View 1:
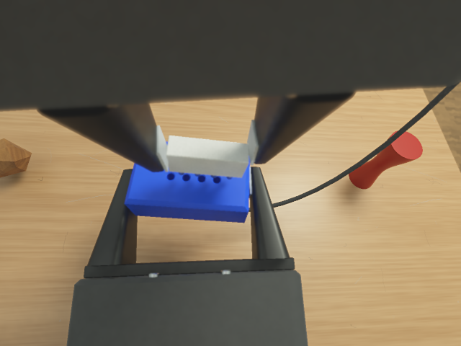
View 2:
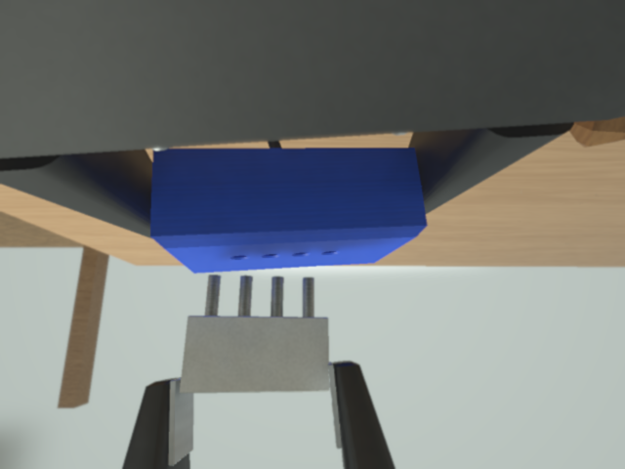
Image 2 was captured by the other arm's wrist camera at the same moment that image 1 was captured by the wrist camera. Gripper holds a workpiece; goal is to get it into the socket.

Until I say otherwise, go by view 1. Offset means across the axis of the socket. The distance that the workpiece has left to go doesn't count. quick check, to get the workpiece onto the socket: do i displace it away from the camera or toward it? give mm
away from the camera, 1.6 mm
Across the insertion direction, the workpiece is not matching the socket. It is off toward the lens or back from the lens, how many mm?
Toward the lens, 1.6 mm.
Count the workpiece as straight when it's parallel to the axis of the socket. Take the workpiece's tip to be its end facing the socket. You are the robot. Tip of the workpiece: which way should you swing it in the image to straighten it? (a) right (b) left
a
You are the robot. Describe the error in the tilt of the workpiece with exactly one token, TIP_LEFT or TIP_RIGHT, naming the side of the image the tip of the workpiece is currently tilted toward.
TIP_LEFT
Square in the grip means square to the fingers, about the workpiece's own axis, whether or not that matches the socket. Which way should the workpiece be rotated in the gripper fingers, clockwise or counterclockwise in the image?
Counterclockwise
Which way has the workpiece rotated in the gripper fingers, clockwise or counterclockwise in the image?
Clockwise
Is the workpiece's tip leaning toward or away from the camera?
It's leaning away from the camera.
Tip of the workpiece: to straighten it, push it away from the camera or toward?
Toward
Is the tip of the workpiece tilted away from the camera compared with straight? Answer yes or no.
yes
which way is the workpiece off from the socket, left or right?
right
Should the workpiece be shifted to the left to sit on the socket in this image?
Yes
